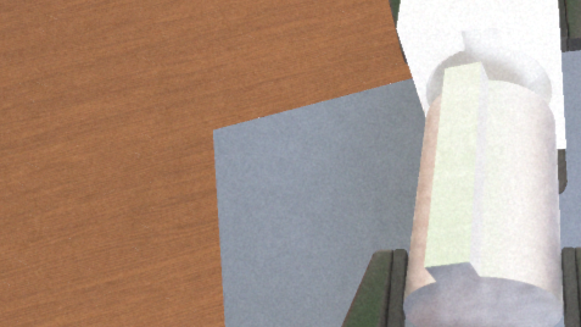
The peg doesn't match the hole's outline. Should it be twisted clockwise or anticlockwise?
clockwise
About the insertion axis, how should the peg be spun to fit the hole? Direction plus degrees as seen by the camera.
CW 9.1°
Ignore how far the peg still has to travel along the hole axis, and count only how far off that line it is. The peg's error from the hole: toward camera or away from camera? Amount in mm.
Toward camera, 2.3 mm.
